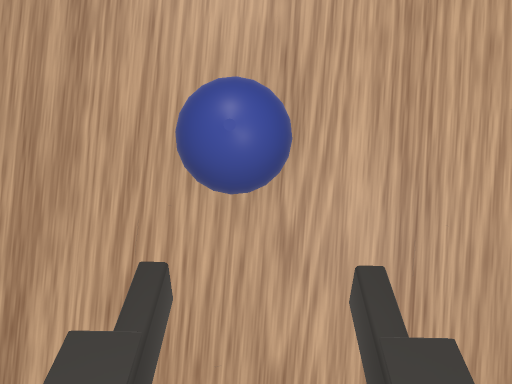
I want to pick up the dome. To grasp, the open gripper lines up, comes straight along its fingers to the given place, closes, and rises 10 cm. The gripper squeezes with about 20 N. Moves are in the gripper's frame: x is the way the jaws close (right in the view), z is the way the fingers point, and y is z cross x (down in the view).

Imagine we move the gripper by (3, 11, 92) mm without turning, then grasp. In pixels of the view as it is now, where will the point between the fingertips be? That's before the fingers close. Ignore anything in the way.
(267, 175)

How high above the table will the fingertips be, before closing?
9 mm

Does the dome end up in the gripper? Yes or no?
No
